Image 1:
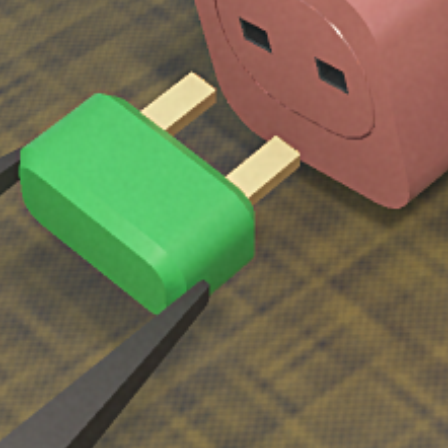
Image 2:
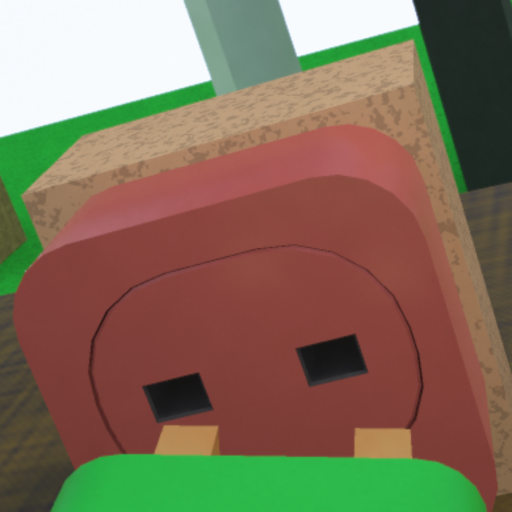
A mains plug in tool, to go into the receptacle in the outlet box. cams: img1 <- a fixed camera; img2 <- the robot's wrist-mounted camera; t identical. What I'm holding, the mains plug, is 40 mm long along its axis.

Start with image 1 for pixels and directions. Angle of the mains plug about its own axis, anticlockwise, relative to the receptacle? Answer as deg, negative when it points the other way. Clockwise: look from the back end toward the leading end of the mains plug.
-17

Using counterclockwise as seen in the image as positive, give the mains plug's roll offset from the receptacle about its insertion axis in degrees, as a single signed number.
-17

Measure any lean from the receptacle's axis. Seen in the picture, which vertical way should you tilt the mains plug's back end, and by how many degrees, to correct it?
Up, 2°

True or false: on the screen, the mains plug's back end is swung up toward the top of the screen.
False

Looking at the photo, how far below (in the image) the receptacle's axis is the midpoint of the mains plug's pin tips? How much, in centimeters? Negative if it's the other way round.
0.44

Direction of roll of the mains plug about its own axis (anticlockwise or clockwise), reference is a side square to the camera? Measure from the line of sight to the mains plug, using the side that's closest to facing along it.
anticlockwise

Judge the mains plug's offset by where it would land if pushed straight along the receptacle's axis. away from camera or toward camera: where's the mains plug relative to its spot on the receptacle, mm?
toward camera, 6.0 mm

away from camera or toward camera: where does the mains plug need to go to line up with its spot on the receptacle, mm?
away from camera, 6.0 mm

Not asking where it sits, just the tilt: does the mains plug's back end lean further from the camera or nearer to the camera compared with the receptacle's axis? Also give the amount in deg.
1° nearer

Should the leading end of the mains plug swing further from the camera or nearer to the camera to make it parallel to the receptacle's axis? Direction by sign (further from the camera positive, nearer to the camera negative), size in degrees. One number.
-1
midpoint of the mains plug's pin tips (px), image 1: (247, 117)
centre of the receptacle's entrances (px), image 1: (293, 55)
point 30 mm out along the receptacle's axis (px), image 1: (179, 139)
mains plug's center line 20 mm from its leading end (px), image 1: (171, 178)
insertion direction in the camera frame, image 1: [0.61, -0.55, 0.57]
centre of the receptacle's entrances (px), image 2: (253, 379)
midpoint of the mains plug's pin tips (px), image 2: (287, 439)
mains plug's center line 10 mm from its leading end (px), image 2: (279, 492)
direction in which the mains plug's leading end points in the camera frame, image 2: [0.04, -0.31, 0.95]
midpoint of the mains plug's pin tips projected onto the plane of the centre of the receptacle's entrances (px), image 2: (303, 359)
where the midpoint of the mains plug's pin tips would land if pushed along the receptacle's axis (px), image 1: (317, 64)
